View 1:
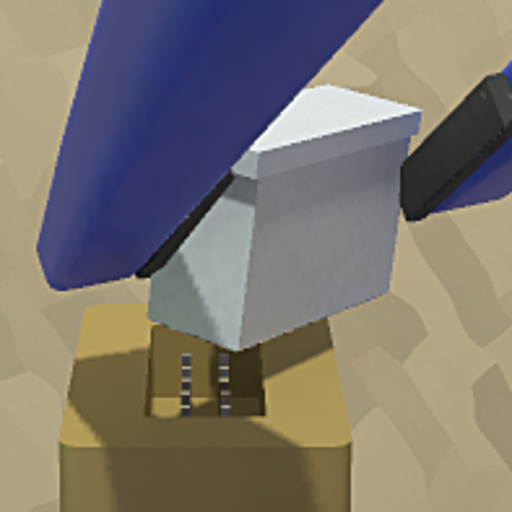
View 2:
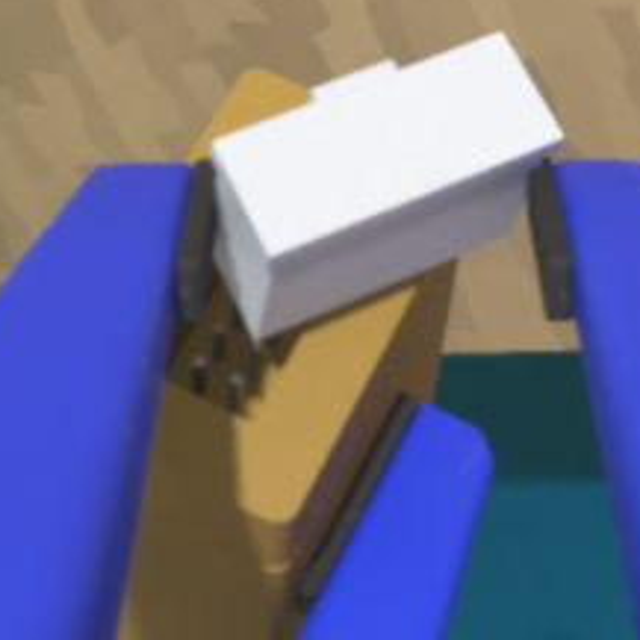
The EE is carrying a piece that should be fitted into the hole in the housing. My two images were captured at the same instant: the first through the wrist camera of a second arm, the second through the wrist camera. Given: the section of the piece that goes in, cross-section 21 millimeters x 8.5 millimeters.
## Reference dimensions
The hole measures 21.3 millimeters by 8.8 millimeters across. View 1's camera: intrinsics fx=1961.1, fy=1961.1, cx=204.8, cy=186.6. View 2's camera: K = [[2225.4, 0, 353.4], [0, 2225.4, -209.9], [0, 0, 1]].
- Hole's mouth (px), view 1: (205, 367)
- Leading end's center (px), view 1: (272, 307)
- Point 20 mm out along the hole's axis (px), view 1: (205, 111)
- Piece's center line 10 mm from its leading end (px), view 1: (287, 185)
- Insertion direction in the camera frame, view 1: [0.00, 0.97, 0.24]
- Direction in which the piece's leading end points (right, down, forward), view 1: [-0.11, 0.95, 0.28]
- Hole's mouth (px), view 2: (267, 278)
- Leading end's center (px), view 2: (358, 238)
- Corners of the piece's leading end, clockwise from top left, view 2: (205, 240), (455, 140), (509, 235), (254, 343)
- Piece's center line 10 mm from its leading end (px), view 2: (378, 176)
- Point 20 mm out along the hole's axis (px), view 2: (276, 130)
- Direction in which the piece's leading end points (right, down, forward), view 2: [-0.14, 0.59, 0.80]
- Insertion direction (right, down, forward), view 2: [-0.06, 0.66, 0.75]
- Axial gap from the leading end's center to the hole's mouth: 3.5 mm
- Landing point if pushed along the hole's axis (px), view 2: (356, 262)
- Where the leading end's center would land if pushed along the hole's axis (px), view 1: (271, 349)

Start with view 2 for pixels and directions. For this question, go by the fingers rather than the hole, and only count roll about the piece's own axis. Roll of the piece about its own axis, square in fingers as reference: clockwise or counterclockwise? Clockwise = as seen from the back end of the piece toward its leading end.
Counterclockwise

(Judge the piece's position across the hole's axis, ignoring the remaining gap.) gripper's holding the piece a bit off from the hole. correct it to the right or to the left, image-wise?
to the left

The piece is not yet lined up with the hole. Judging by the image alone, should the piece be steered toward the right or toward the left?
Toward the left

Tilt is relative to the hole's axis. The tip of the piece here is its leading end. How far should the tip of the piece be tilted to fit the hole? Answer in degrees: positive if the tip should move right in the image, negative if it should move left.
+5°

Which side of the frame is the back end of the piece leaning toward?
Right

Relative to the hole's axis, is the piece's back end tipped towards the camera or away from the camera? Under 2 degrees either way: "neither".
Towards

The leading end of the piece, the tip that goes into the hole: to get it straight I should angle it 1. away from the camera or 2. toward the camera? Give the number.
2

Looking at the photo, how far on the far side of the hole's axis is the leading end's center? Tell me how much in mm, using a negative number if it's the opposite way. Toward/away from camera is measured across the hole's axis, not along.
2.0

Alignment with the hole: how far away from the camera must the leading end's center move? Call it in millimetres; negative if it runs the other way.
-2.0

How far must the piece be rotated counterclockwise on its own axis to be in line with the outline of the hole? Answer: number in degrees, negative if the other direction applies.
37

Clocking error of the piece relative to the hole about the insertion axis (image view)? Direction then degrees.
CW 37 deg
